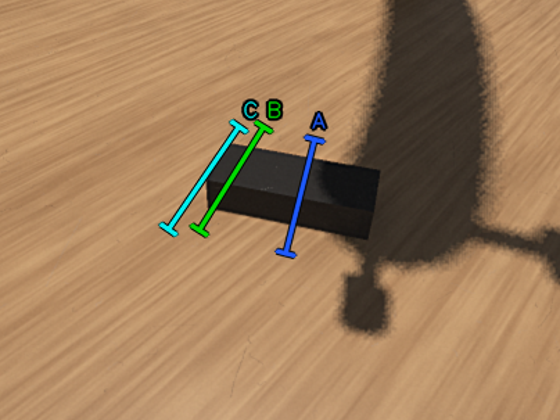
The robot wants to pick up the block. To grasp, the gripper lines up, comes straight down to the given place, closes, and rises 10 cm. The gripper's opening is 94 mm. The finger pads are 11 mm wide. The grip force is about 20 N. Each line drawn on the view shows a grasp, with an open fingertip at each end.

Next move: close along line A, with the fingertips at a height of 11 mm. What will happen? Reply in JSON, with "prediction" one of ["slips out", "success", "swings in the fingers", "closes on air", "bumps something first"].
{"prediction": "success"}
